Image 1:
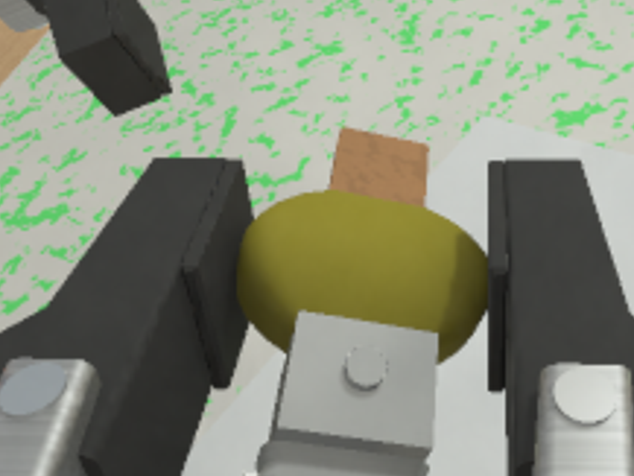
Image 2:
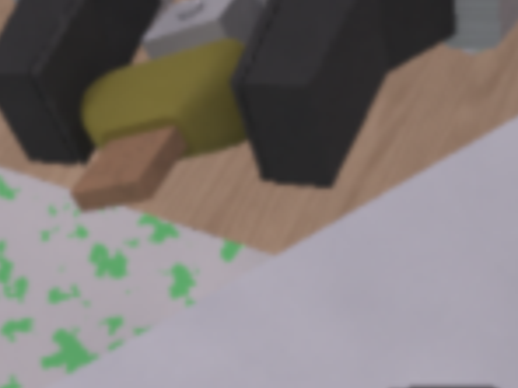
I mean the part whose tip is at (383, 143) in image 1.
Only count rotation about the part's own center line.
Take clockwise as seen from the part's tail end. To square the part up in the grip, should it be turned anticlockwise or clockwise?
anticlockwise
